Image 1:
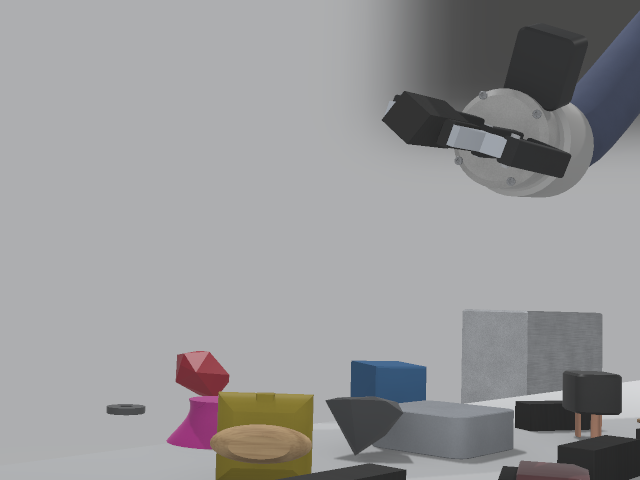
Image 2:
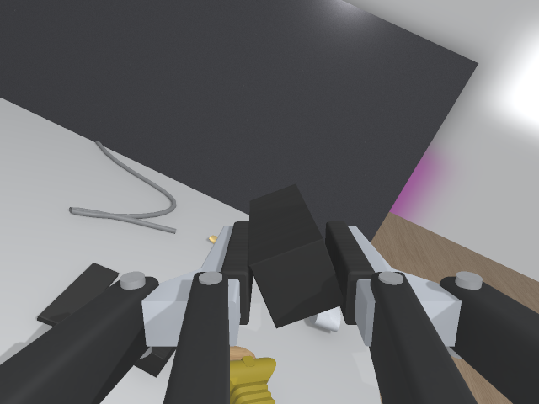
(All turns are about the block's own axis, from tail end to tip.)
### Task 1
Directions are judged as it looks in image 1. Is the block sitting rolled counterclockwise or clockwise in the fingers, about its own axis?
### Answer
Clockwise

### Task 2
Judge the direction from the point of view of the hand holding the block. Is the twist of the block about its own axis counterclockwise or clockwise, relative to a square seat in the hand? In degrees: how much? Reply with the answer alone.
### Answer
20.6 deg counterclockwise

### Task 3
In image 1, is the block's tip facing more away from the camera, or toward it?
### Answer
Toward
